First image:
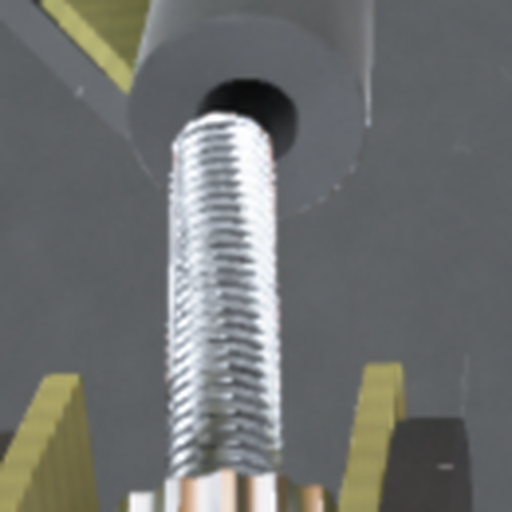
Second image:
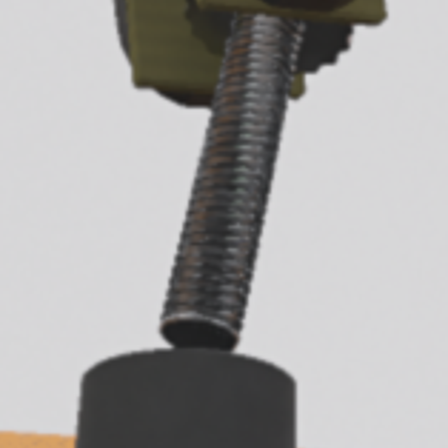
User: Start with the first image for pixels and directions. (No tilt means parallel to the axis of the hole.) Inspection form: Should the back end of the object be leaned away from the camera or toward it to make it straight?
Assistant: The back end should be leaned 9.2° toward the camera.
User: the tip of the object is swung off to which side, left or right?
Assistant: left
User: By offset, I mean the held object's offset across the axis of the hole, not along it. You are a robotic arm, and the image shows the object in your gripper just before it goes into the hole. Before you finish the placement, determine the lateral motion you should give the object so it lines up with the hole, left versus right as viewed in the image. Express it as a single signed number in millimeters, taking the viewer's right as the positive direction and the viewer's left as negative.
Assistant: +1.7 mm
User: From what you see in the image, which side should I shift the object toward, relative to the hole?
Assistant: The right
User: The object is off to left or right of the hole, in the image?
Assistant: Left
